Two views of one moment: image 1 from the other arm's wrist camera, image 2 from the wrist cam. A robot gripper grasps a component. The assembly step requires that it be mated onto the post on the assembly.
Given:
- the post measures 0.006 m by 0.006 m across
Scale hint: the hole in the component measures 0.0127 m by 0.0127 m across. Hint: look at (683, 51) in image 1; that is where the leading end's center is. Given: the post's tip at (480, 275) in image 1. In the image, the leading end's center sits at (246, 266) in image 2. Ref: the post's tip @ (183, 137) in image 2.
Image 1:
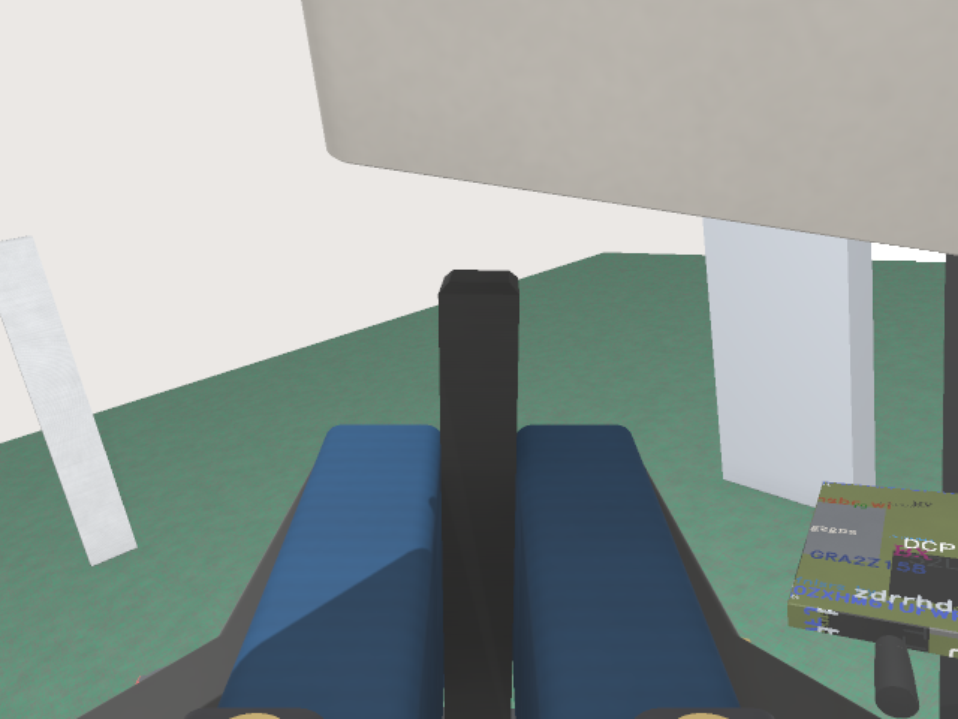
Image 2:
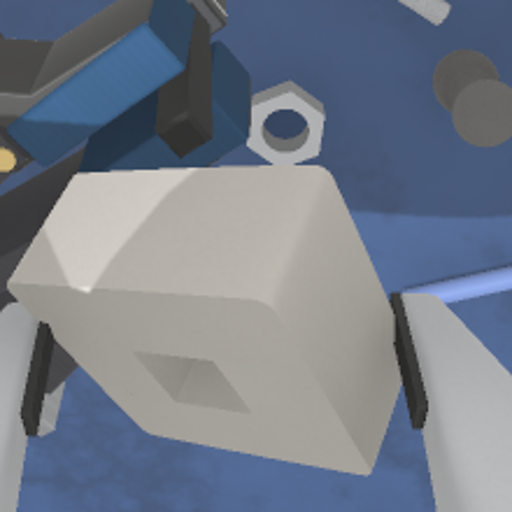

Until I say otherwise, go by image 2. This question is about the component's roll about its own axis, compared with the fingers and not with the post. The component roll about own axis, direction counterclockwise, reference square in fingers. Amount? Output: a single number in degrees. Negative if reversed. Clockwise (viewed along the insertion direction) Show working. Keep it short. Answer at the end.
Across its leading end, its midline runs from (137, 261) to (377, 273)
Square in the fingers, that would run from (119, 225) to (381, 312)
So it's rolled about 26° counterclockwise
Answer: 26
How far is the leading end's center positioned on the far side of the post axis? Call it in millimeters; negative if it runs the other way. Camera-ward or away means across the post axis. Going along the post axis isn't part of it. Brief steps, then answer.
Image 2: leading end at (246, 266), post at (183, 137)
Image 1: leading end at (683, 51), post at (480, 275)
Let g be the gap along the axis, d the offset away from image 2's camera, and s the offset to the right in image 2
s ≈ 8.6 mm
In image 2 it looks 17.3 mm out along the axis: 0.49 g + 0.87 d - 0.06 s = 17.3
In image 1 it looks 15.8 mm out along the axis: 0.98 g - 0.12 d + 0.17 s = 15.8
Solving: g = 16.0 mm, d = 11.4 mm
Answer: 11.4
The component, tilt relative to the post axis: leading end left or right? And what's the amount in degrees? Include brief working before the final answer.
Leading end at (246, 266)
10 mm back along its center line: (219, 325)
If it were straight, that would be at (249, 314)
The difference has a component of 29.7 px left
At about 7.65 px/mm, that's 29.7 / 7.65 = 3.9 mm
Its back end leans asin(3.9 / 10) = 23° that way, so its leading end points right
Answer: 23° right
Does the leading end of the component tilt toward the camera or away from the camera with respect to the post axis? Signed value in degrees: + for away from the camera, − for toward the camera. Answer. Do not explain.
-18
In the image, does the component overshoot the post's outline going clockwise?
Yes.
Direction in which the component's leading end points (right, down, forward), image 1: [0.00, 0.68, 0.74]
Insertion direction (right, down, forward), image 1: [0.00, 0.95, 0.32]
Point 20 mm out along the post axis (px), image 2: (180, 215)
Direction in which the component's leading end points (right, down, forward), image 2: [0.39, -0.82, 0.41]
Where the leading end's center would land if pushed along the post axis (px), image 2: (242, 201)
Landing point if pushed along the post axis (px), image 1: (664, 276)
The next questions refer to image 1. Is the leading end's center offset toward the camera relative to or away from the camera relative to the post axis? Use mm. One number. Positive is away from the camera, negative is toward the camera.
1.8
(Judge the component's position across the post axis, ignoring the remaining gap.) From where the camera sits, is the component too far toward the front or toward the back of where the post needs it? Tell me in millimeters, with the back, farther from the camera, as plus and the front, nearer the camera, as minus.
+1.8 mm
